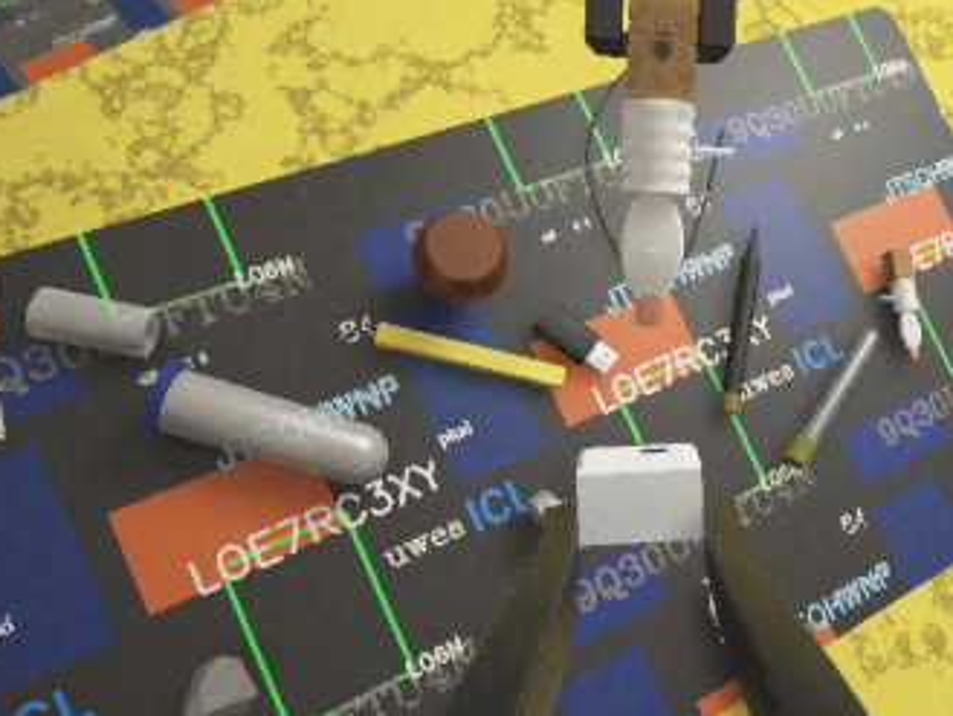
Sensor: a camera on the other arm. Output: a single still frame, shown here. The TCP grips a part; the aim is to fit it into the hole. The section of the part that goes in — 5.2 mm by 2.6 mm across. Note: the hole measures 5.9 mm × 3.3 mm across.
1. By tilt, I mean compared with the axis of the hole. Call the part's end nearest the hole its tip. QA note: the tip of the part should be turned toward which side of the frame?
Right
